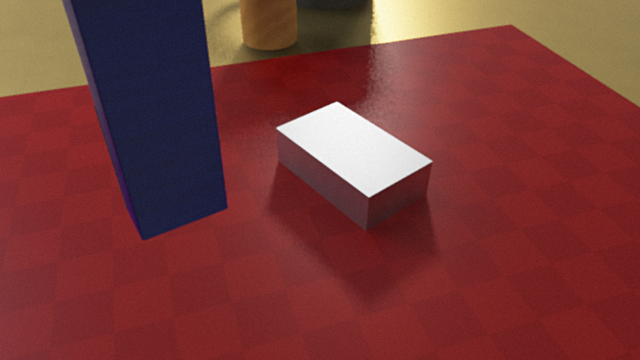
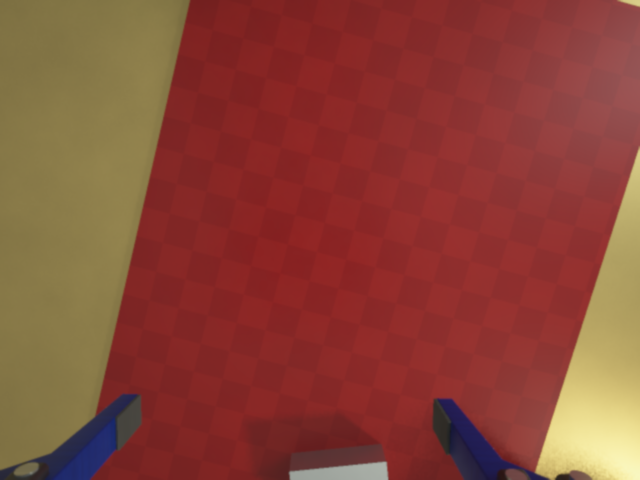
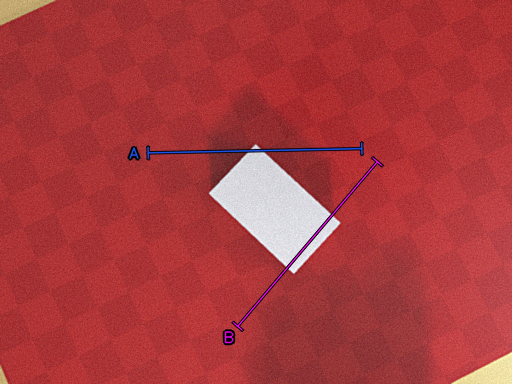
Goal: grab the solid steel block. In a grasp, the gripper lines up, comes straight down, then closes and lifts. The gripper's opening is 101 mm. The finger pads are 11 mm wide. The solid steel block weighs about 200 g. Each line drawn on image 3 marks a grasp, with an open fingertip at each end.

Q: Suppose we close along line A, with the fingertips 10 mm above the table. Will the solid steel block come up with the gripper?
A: No.

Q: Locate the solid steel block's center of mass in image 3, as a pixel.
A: (273, 209)
